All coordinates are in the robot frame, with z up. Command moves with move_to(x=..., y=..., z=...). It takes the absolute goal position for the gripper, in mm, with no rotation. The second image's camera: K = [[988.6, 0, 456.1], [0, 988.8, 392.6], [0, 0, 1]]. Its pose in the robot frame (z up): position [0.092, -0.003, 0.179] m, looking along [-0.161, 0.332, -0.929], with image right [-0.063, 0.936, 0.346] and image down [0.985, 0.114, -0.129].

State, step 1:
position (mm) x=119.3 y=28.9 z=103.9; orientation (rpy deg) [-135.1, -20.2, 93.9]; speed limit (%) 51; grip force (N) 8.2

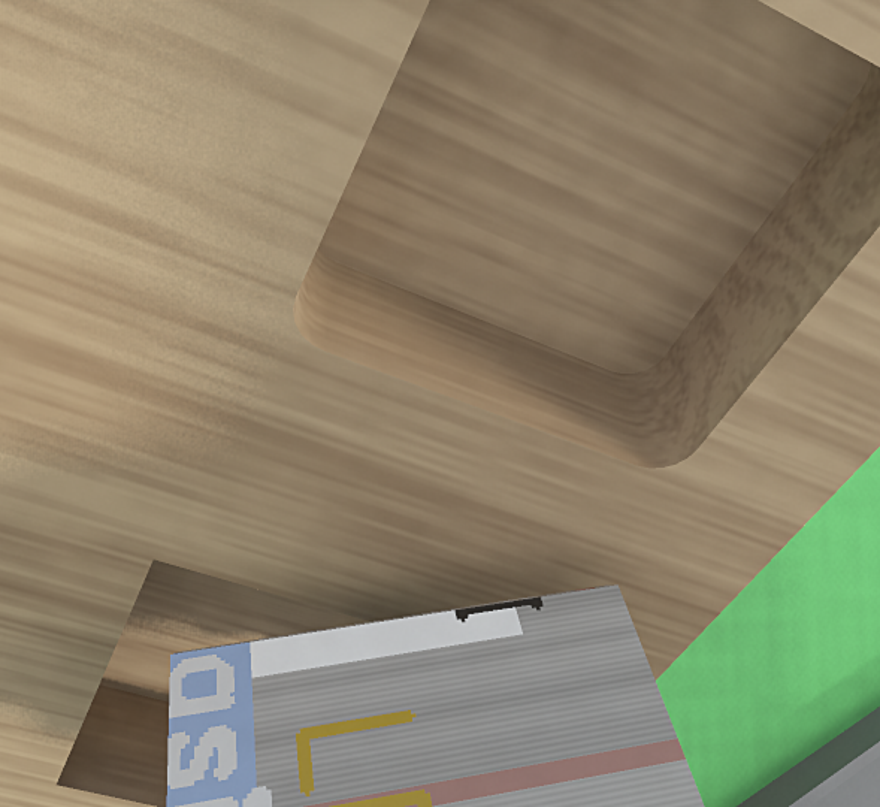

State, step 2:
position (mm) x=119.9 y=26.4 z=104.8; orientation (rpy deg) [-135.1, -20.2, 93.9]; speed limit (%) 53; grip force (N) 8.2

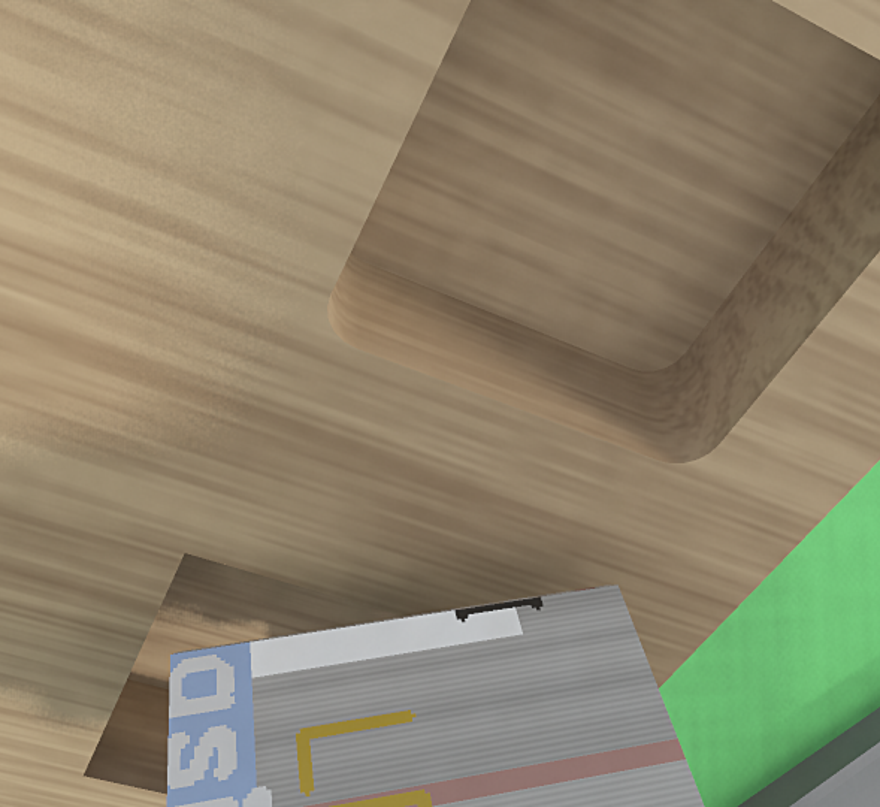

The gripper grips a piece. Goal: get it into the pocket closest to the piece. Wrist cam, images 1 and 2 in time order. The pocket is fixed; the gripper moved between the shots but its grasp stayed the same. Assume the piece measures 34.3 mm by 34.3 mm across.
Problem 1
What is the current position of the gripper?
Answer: x=119.9 y=26.4 z=104.8
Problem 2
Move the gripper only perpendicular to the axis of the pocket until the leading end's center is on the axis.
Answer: move_to(x=126.2, y=19.6, z=96.4)
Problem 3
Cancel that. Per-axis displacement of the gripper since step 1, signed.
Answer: x=0.6 y=-2.5 z=0.9
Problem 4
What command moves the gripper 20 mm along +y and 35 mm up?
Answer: move_to(x=119.9, y=46.4, z=139.8)
